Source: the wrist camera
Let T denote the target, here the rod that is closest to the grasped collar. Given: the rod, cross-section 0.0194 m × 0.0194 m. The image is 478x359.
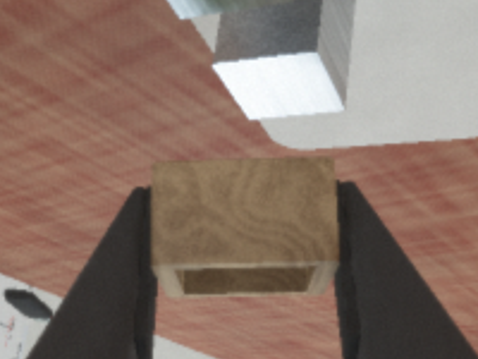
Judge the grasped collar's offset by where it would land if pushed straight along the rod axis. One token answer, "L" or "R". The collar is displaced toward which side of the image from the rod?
L
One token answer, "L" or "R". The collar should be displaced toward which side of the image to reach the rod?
R
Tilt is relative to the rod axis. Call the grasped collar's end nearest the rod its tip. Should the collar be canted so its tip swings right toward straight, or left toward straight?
Right
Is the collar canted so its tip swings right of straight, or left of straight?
Left
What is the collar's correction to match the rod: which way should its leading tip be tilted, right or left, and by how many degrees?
Right, 9 degrees
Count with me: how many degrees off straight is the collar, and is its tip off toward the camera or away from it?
7 degrees, toward the camera.
